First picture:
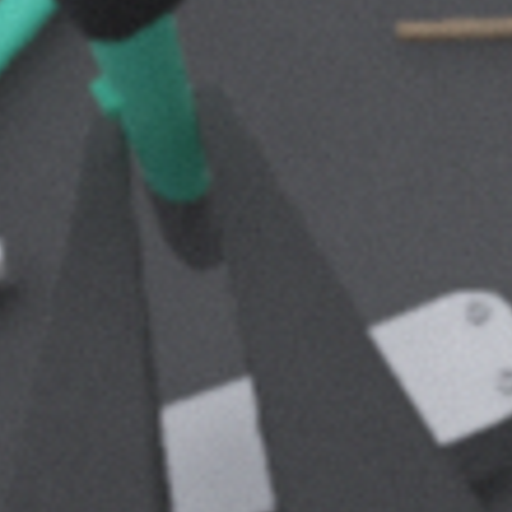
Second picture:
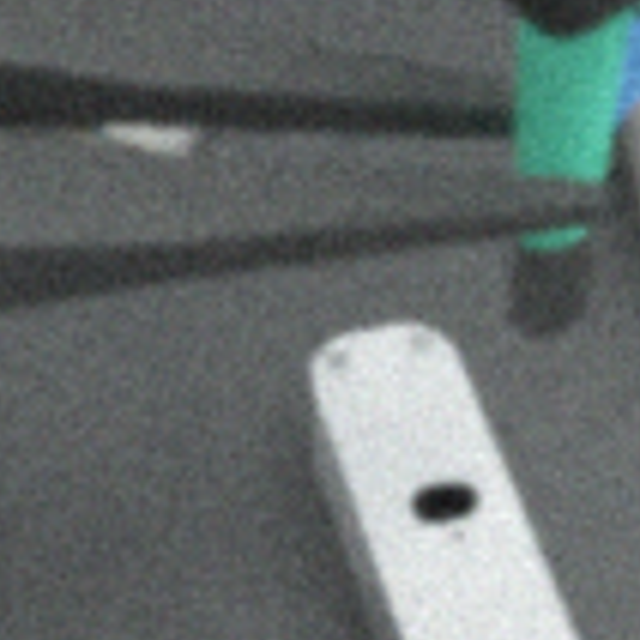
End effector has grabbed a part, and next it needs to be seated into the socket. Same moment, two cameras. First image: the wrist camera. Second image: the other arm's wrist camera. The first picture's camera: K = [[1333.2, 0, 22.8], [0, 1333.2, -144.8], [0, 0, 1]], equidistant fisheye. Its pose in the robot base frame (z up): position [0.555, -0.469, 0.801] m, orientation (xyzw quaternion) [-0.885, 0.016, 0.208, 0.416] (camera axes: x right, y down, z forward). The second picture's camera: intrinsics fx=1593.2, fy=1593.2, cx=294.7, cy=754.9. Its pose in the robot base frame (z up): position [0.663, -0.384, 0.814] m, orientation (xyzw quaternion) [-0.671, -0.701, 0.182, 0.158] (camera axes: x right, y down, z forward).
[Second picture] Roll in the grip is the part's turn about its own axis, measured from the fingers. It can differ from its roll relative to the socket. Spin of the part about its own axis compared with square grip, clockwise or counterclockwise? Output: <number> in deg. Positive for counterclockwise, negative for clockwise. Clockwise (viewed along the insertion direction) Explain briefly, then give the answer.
Across its bottom, its midline runs from [516, 331] to [579, 290]
Square in the fingers, that would run from [509, 319] to [586, 302]
So it's rolled about 24° counterclockwise
=> +24
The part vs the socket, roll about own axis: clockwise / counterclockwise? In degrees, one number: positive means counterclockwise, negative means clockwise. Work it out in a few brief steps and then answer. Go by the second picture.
Across its bottom, its midline runs from [516, 331] to [579, 290]
Matched to the socket, that would run from [510, 321] to [585, 299]
So it's rolled about 19° counterclockwise
=> +19
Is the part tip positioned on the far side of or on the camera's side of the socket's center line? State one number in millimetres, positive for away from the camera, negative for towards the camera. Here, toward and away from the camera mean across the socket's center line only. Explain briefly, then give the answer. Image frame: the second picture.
The second picture: bottom at [548, 310], socket at [445, 502]
The first picture: bottom at [198, 240], socket at [282, 425]
Let g be the gap along the axis, d the offset away from the second picture's camera, and s the offset to the right in the second picture
s ≈ 11.7 mm
In the second picture it looks 28.3 mm out along the axis: 0.6 g + 0.8 d - 0.03 s = 28.3
In the first picture it looks 2.8 mm across the axis (right is positive): -0.82 d + 0.57 s = 2.8
Solving: g = 41.5 mm, d = 4.7 mm
=> +4.7
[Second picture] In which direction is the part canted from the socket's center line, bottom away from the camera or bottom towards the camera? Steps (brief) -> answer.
Bottom at [548, 310]
50 mm back along its center line: [572, 48]
If it were straight, that would be at [599, 3]
The difference has a component of 43.1 px towards the camera
At about 5.8 px/mm, that's 43.1 / 5.8 = 7.4 mm
Its top leans asin(7.4 / 50) = 9° that way, so its bottom points away from the camera
=> away
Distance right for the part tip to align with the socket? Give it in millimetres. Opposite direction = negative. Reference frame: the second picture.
-11.7
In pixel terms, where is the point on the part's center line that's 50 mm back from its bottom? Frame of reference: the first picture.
[133, 37]
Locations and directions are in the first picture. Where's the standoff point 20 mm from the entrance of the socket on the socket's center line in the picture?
[252, 373]
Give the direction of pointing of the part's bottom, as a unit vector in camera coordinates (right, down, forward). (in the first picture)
[0.26, 0.71, 0.66]
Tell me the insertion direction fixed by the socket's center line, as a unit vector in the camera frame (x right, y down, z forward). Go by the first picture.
[0.38, 0.73, 0.57]
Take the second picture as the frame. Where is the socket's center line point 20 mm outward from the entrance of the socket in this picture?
[453, 423]
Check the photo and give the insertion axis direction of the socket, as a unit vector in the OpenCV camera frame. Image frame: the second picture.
[0.02, 0.47, 0.88]
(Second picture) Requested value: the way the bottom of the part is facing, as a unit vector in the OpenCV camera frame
[0.09, 0.34, 0.94]
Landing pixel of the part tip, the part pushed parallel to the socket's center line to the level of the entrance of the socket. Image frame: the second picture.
[518, 487]
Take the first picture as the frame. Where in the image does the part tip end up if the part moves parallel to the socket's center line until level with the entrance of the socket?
[266, 364]
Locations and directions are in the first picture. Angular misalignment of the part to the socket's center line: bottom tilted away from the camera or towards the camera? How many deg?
away, 7 degrees
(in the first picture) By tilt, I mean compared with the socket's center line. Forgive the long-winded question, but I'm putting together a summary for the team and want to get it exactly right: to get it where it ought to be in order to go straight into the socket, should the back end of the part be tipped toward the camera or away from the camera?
Away
